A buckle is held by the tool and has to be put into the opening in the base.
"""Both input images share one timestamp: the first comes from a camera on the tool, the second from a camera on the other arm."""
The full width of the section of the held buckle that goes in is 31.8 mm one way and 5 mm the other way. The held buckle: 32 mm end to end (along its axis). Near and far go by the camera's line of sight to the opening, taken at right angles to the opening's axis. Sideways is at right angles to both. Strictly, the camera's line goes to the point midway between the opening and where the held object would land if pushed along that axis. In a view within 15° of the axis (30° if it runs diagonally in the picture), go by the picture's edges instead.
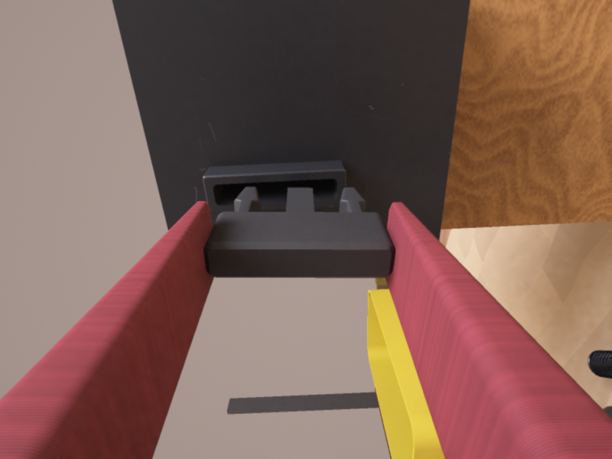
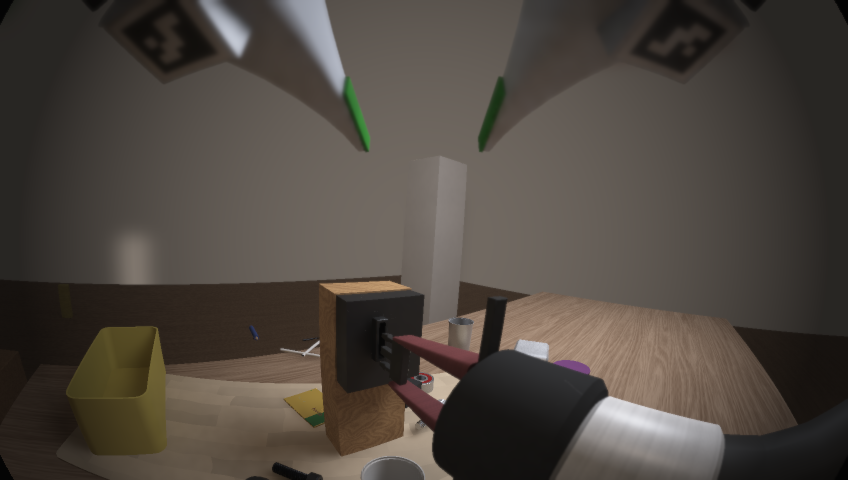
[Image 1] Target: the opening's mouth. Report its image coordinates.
(275, 192)
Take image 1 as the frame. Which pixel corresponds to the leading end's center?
(300, 196)
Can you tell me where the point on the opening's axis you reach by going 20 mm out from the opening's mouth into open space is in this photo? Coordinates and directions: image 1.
(270, 226)
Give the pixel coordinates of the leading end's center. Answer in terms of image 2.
(383, 349)
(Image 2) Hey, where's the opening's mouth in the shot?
(382, 341)
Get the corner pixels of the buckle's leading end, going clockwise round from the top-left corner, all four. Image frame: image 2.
(381, 333), (387, 333), (384, 364), (379, 365)
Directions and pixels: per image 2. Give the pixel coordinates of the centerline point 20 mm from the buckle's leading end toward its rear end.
(396, 358)
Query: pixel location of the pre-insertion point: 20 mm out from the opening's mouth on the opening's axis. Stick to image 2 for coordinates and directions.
(395, 349)
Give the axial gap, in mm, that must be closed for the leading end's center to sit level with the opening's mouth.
2.7 mm
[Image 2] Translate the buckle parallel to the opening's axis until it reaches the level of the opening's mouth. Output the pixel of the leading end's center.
(381, 348)
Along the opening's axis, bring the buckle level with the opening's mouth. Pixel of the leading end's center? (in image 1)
(300, 192)
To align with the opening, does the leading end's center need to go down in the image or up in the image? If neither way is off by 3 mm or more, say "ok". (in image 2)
up
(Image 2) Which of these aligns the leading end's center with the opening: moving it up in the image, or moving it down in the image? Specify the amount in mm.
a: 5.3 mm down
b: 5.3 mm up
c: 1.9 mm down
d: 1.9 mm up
b
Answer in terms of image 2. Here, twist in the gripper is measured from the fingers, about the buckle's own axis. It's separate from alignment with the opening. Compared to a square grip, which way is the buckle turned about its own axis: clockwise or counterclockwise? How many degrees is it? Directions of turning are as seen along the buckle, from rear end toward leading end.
0.0°
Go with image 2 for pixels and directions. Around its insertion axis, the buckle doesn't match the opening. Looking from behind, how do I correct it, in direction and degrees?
Counter-clockwise by 3.4°
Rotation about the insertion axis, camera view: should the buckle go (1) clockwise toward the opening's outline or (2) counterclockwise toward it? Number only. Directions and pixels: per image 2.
2
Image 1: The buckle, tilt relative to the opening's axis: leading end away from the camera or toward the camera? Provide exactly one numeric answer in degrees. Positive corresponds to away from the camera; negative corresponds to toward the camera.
0.0
